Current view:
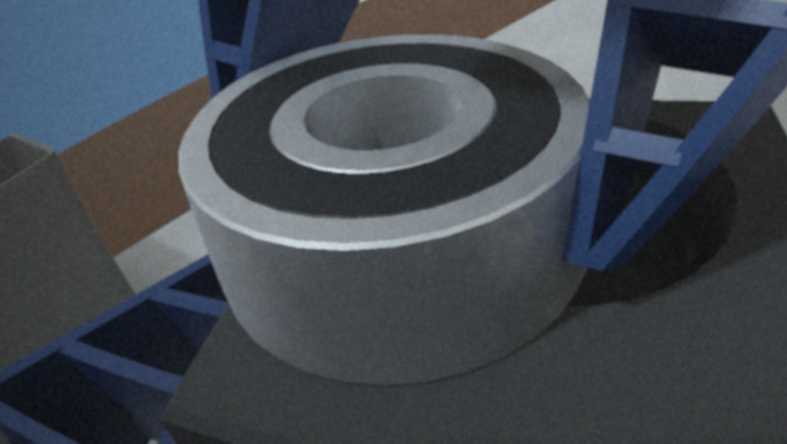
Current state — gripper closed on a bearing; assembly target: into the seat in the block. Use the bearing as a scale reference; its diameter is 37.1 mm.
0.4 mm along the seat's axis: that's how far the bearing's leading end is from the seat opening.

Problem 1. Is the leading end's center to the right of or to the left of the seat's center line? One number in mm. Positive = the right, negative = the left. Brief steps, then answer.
Leading end at (402, 235), seat at (568, 184)
Gap along the axis ≈ 0.4 mm
Pushed straight in, it lands at (402, 238)
Its miss has a component of 170.1 px to the left
Scale that way ≈ 9.56 px/mm
Offset = 170.1 / 9.56 = 17.8 mm
Answer: -17.8
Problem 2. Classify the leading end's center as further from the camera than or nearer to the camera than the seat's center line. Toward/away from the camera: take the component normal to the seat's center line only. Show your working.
Leading end at (402, 235), seat at (568, 184)
Gap along the axis ≈ 0.4 mm
Pushed straight in, it lands at (402, 238)
Its miss has a component of 43.6 px nearer to the camera
Scale that way ≈ 5.73 px/mm
Offset = 43.6 / 5.73 = 7.6 mm
Answer: nearer
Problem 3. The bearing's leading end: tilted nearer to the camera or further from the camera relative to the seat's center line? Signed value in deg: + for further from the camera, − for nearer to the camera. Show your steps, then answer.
Leading end at (402, 235)
10 mm back along its center line: (387, 149)
If it were straight, that would be at (387, 149)
The difference has a component of 0.0 px nearer to the camera
At about 5.83 px/mm, that's 0.0 / 5.83 = 0.0 mm
Its back end leans asin(0.0 / 10) = 0° that way
Answer: 0
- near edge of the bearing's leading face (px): (389, 384)
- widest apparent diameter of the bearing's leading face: 368 px
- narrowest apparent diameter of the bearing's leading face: 239 px
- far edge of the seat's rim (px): (547, 107)
